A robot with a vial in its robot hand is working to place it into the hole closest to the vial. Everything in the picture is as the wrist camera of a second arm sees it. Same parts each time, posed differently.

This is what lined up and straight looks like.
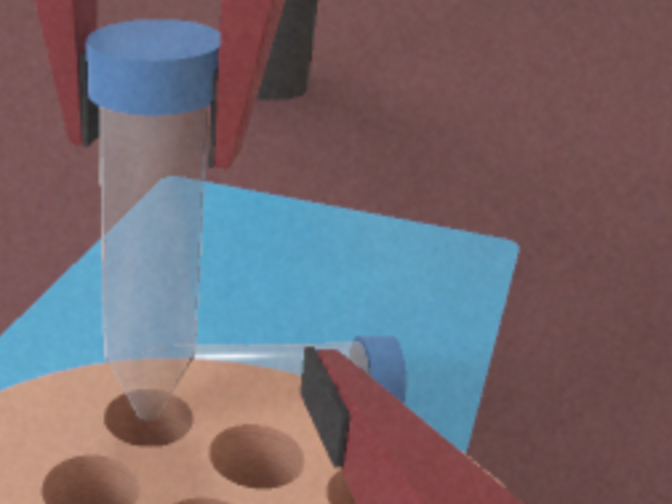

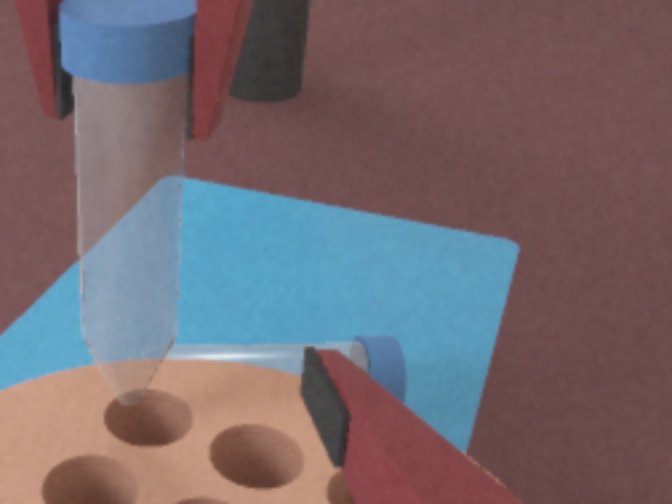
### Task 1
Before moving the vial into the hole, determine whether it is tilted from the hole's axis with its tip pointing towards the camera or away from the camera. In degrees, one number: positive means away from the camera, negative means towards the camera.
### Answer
0

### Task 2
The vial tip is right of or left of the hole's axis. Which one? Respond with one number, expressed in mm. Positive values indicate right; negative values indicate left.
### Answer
-6

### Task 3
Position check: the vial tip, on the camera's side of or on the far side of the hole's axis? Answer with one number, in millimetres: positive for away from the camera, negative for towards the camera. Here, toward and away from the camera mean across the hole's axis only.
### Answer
-4

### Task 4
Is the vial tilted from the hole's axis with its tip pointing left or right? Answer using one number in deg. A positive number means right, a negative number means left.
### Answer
0

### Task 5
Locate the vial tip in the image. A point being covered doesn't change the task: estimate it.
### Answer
x=129, y=398

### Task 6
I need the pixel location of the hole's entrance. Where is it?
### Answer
x=148, y=417

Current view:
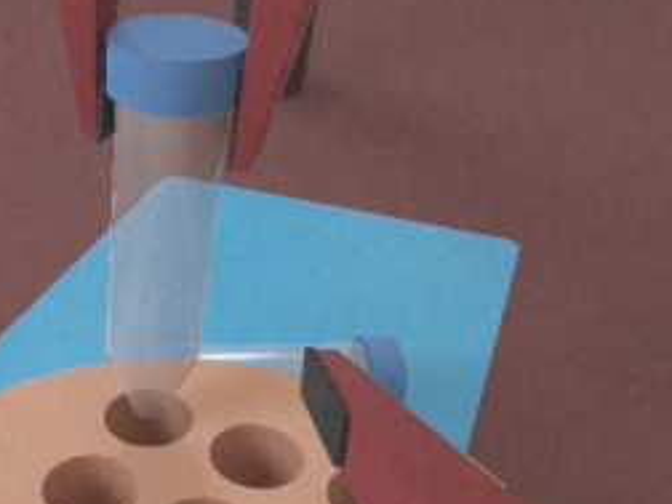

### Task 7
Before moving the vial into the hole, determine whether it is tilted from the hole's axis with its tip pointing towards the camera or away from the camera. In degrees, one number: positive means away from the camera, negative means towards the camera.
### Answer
2

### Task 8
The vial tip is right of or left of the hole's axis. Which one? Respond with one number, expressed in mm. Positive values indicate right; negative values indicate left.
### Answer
0

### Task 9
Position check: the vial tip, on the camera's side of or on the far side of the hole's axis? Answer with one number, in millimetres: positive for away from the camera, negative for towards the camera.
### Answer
-2

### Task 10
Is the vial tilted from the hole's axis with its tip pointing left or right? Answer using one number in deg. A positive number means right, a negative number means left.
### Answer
-3

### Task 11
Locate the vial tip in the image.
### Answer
x=147, y=411

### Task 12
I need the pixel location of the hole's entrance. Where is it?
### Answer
x=148, y=417

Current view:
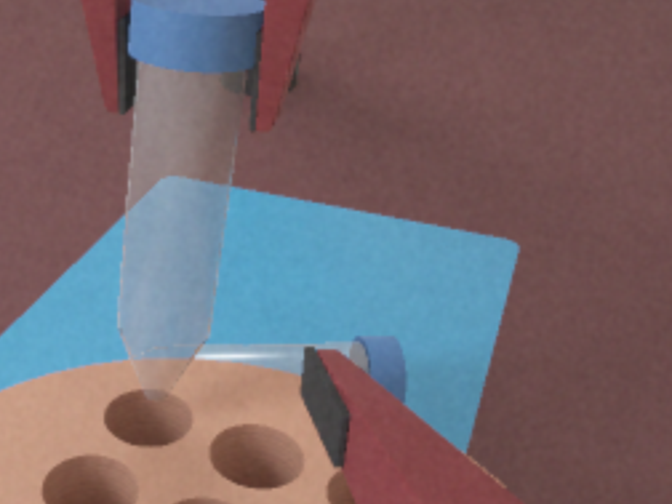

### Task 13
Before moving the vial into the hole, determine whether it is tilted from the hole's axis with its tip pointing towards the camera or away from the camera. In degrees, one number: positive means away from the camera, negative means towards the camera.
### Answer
-3

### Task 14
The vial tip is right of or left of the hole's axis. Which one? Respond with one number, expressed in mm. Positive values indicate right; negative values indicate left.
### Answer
2

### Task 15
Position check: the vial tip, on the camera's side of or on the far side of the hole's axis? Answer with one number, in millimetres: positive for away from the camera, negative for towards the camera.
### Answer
0

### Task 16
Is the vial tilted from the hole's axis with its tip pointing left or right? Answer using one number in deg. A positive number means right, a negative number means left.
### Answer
-4

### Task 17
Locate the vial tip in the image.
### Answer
x=155, y=394

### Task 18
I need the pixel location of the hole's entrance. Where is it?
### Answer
x=148, y=417

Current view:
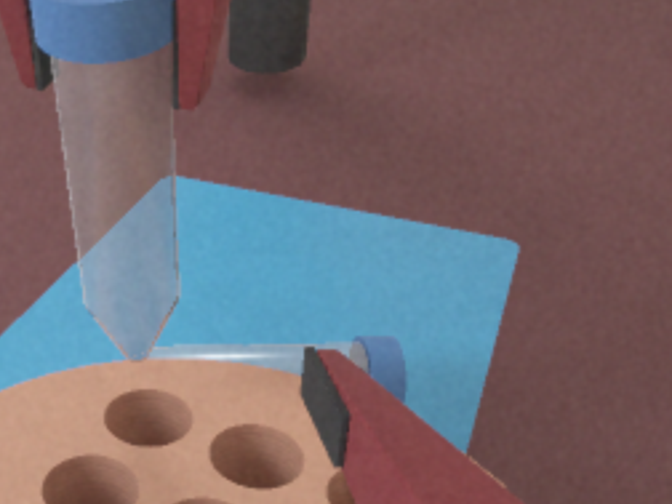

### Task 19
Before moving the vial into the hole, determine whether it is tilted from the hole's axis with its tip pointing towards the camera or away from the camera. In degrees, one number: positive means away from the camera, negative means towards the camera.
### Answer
9

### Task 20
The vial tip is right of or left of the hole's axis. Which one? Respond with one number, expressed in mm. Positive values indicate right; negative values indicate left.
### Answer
-4

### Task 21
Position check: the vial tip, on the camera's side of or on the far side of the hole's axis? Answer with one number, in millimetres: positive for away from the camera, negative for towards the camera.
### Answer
1

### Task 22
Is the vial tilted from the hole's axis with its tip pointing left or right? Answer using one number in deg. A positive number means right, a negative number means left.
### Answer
4

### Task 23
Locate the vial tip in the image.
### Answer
x=136, y=354

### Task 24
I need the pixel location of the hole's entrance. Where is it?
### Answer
x=148, y=417

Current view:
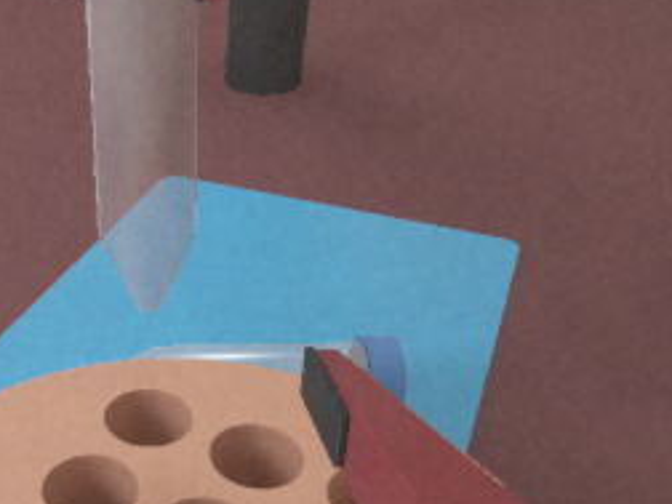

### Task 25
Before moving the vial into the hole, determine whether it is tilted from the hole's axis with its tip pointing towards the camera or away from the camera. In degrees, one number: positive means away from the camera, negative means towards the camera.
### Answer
-4

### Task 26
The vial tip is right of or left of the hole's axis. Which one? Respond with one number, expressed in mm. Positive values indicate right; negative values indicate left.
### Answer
0

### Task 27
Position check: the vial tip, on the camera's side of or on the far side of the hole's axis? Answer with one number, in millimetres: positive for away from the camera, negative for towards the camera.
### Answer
3

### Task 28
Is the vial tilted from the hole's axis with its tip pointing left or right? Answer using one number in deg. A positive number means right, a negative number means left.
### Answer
2

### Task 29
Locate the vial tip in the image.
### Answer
x=149, y=306

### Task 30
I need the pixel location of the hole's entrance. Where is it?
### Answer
x=148, y=417

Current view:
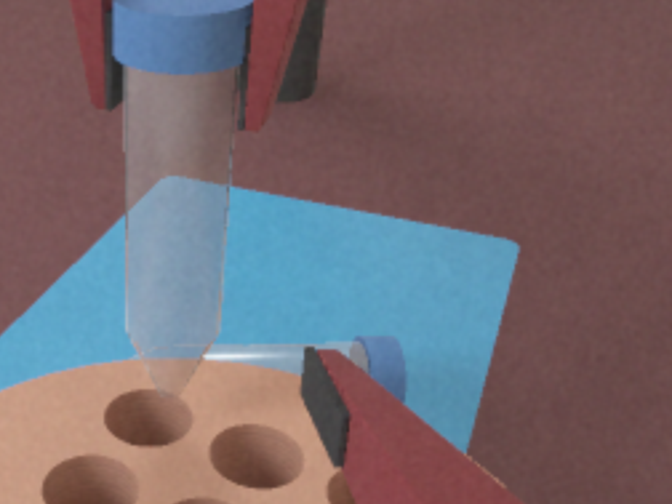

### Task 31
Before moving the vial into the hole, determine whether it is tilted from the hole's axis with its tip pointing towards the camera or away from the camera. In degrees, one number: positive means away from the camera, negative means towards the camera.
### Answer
0

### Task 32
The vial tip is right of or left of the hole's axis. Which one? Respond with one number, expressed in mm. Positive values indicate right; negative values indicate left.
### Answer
7

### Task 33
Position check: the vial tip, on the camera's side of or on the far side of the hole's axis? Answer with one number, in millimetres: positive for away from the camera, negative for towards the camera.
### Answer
-2

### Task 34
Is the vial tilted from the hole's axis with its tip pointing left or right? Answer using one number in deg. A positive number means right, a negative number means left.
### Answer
0

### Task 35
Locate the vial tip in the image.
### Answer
x=170, y=392

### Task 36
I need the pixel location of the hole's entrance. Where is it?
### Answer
x=148, y=417

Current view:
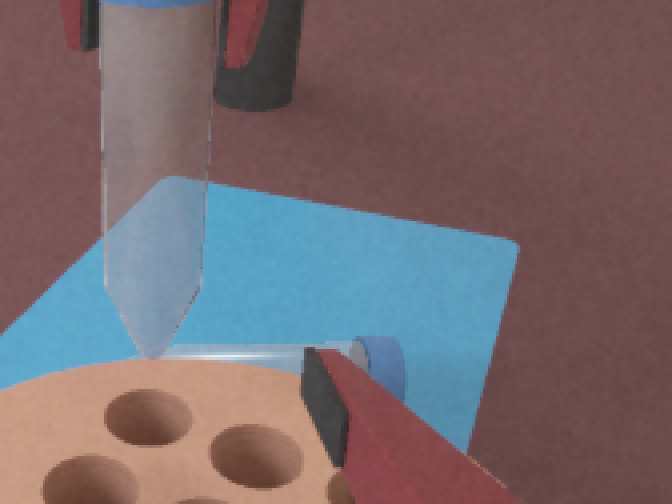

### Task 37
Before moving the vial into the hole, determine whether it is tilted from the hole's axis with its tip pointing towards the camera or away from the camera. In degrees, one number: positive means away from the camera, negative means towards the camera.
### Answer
0

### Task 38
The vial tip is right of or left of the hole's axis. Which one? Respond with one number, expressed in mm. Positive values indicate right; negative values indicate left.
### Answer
1

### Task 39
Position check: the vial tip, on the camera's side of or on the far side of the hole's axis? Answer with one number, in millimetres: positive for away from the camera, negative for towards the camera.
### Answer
-3

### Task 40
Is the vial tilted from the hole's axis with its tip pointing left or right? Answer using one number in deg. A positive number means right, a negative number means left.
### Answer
0

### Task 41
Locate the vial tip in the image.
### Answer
x=151, y=352

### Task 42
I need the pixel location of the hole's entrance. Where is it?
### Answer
x=148, y=417
